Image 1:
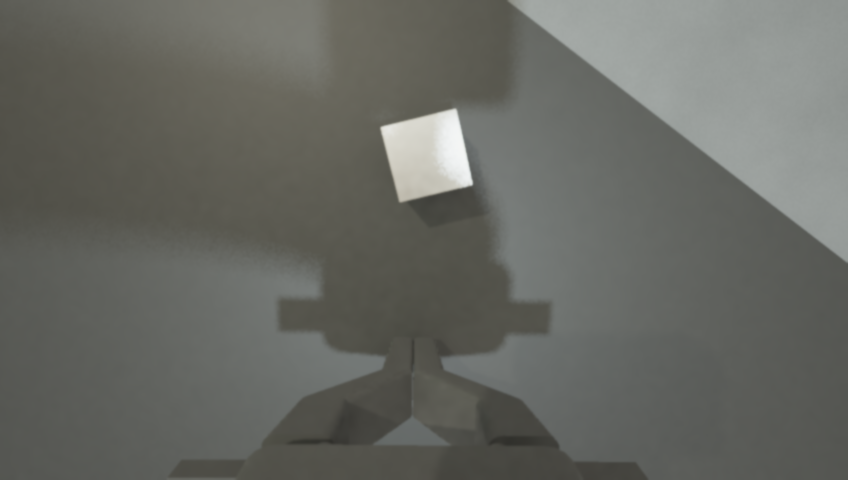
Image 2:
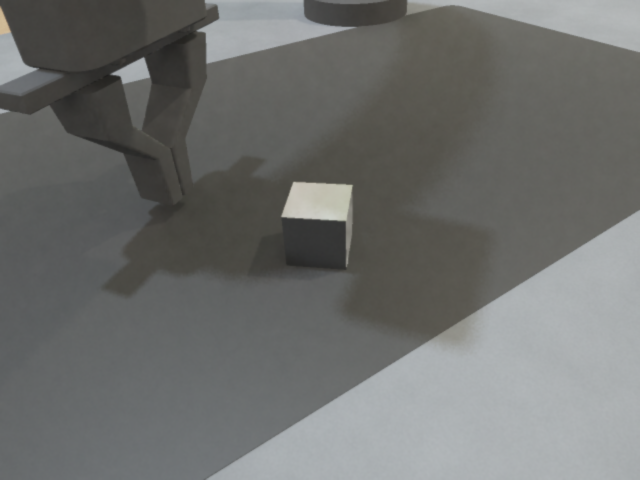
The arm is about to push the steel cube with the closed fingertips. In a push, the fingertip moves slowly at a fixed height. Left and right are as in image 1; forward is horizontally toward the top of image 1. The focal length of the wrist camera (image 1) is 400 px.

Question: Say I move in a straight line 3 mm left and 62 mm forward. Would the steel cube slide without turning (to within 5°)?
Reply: No

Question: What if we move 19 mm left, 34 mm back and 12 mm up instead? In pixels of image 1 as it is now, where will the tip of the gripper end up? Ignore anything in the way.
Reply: (356, 473)

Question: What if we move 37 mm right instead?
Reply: (518, 359)
